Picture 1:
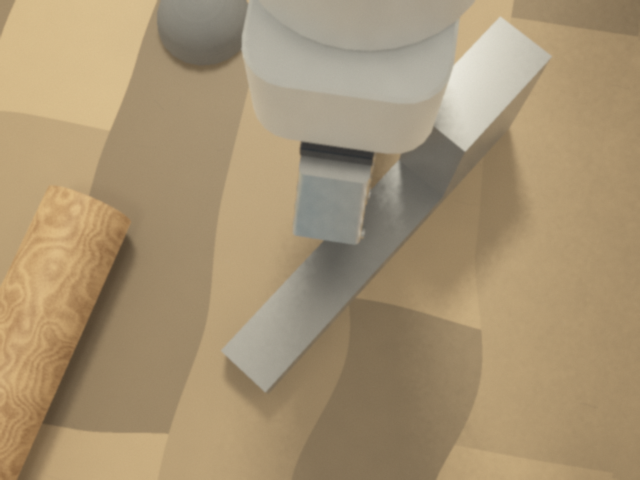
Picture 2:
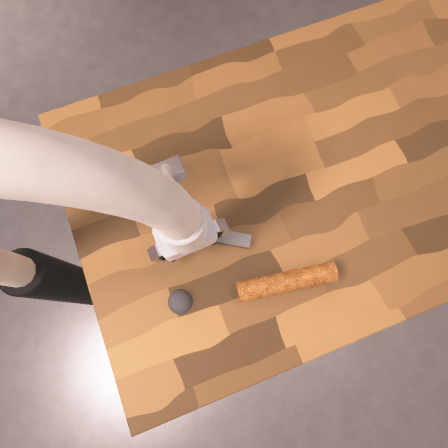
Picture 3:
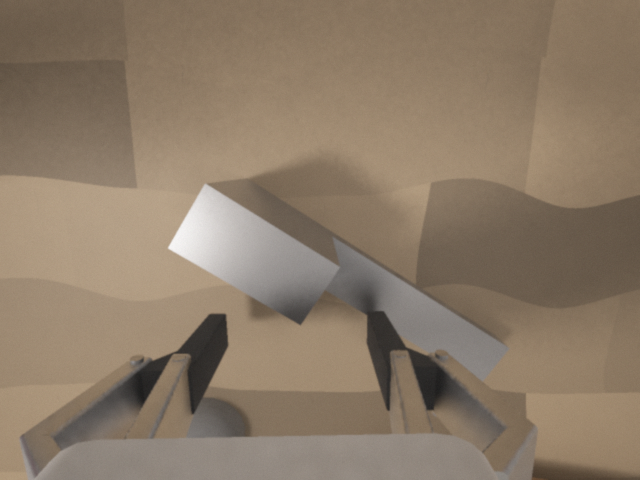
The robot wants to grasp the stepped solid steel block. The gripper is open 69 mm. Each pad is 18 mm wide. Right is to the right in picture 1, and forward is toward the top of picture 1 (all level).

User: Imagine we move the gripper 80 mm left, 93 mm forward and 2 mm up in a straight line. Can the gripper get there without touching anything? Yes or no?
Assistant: Yes
